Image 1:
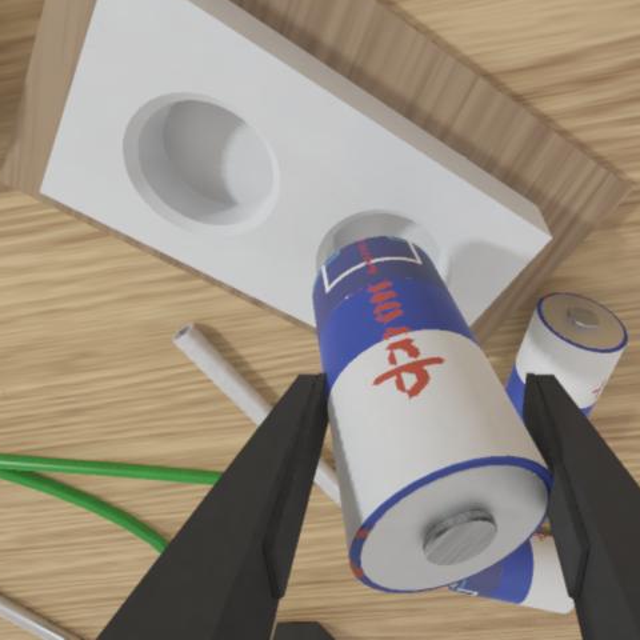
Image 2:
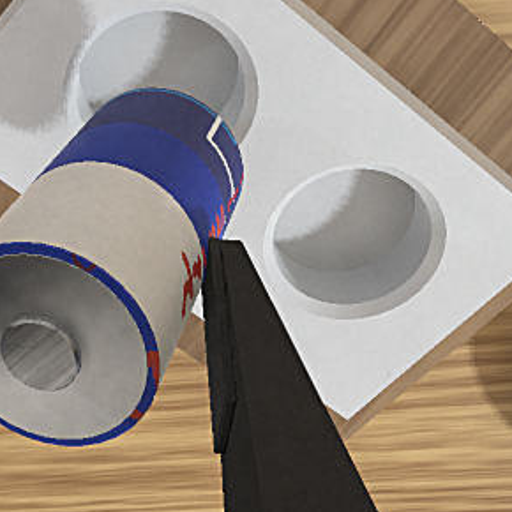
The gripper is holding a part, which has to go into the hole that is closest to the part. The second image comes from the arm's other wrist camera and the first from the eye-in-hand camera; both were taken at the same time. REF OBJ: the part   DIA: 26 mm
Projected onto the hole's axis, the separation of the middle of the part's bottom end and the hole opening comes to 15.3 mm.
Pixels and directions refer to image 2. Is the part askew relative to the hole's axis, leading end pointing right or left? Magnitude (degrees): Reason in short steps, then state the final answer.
Leading end at [160, 166]
50 mm back along its center line: [42, 350]
If it were straight, that would be at [173, 378]
The difference has a component of 128.7 px left
At about 9.29 px/mm, that's 128.7 / 9.29 = 13.9 mm
Its rear end leans asin(13.9 / 50) = 16° that way, so its leading end points right
So: 16° right
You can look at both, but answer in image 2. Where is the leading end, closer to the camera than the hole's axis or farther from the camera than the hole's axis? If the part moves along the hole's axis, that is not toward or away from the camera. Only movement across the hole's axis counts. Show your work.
Image 2: leading end at [160, 166], hole at [160, 96]
Image 1: leading end at [376, 290], hole at [384, 270]
Let g be the gap along the axis, d the offset away from image 2's camera, and s the offset to the right in image 2
s ≈ -0.7 mm
In image 2 it looks 10.7 mm out along the axis: 0.39 g + 0.92 d + 0.01 s = 10.7
In image 1 it looks 4.2 mm out along the axis: 0.55 g - 0.79 d + 0.26 s = 4.2
Solving: g = 15.3 mm, d = 5.1 mm
So: farther
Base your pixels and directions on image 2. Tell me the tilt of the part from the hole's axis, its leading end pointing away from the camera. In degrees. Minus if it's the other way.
4
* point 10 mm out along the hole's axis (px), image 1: [380, 295]
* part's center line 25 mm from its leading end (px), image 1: [406, 378]
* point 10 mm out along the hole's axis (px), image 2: [162, 121]
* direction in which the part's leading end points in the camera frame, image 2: [0.29, -0.37, 0.88]
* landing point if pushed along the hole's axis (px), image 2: [158, 125]
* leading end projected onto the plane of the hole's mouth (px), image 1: [382, 252]
